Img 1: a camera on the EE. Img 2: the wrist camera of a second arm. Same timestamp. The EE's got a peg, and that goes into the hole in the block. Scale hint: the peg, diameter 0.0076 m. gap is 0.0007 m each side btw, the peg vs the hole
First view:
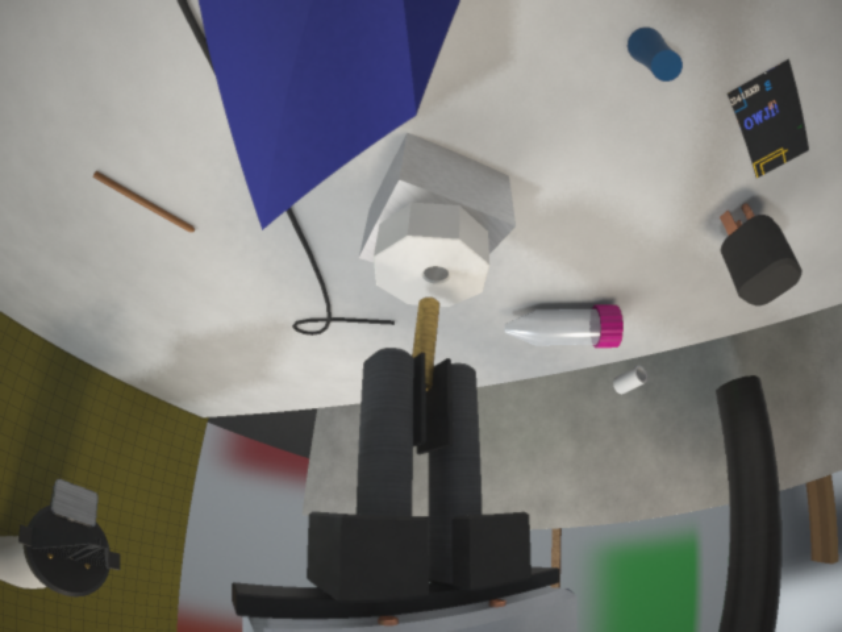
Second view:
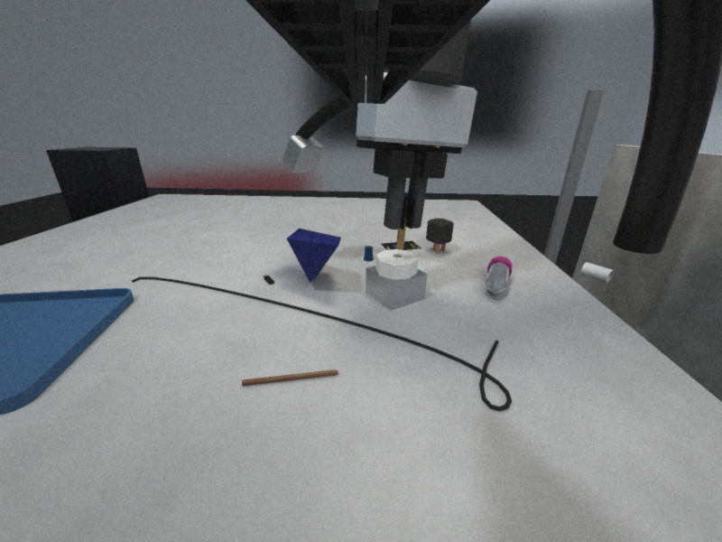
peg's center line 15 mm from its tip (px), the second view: [401, 235]
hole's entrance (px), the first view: [436, 275]
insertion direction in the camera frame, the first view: [0.06, -0.85, 0.51]
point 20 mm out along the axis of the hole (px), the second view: [398, 237]
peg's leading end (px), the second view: [399, 248]
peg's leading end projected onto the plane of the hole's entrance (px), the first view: [430, 280]
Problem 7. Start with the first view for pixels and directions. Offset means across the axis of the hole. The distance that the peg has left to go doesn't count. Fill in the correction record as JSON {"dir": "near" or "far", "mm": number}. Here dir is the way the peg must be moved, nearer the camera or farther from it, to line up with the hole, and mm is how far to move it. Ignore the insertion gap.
{"dir": "near", "mm": 3.3}
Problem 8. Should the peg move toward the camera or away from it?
toward
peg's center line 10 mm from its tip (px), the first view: [426, 325]
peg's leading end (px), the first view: [429, 300]
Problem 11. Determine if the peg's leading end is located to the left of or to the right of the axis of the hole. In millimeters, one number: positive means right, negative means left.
-1.8
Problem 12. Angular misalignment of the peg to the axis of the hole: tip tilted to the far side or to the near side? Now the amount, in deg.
near side, 4°
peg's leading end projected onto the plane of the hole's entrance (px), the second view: [399, 256]
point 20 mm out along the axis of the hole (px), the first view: [433, 323]
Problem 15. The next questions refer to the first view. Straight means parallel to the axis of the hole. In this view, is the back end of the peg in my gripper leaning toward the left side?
Yes
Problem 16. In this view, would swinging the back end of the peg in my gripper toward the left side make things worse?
Yes
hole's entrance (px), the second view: [397, 255]
